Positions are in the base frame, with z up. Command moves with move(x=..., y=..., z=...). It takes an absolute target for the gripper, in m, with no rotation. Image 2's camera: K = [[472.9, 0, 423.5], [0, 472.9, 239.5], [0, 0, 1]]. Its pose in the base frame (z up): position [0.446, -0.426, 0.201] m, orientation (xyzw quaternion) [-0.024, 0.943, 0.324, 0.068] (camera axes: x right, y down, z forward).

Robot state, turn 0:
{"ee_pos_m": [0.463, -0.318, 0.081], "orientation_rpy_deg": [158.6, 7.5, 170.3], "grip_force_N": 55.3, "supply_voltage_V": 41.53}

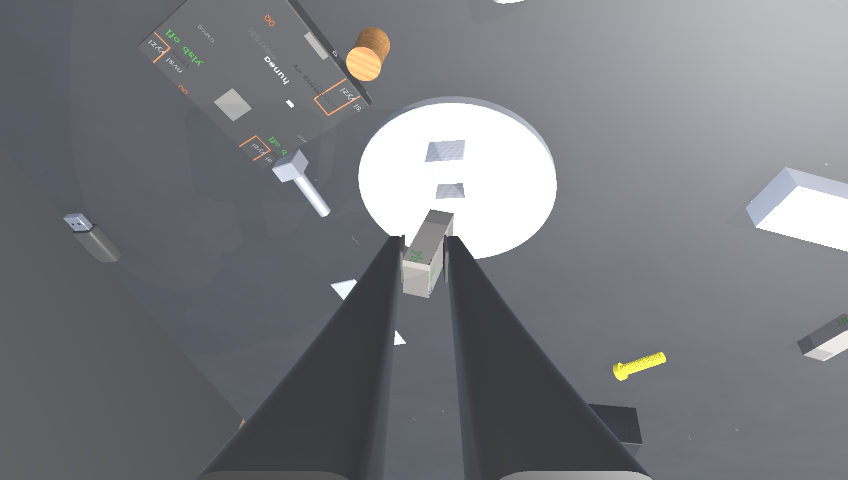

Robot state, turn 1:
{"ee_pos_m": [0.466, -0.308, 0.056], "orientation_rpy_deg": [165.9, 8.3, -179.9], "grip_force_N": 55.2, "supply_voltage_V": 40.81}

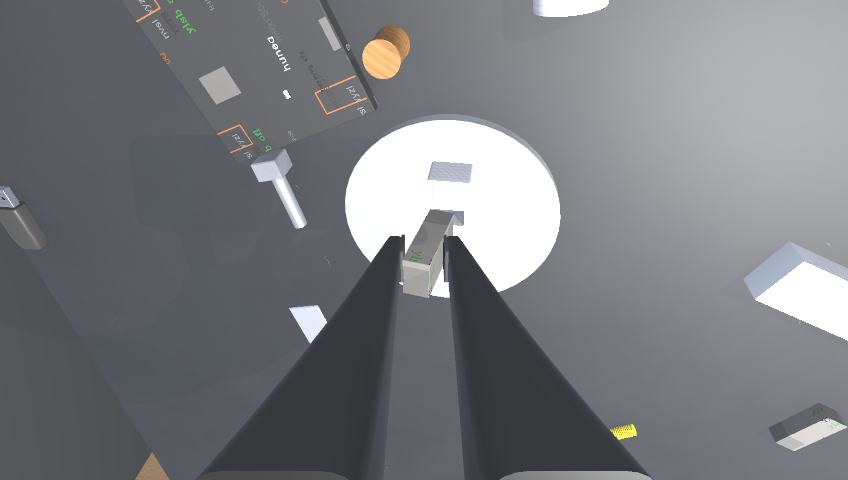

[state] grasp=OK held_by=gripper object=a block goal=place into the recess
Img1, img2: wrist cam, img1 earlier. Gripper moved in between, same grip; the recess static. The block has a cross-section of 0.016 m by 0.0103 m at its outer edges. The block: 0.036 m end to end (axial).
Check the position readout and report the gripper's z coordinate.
0.056

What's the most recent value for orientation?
[165.9, 8.3, -179.9]

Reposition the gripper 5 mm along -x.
move(x=0.461, y=-0.308, z=0.056)
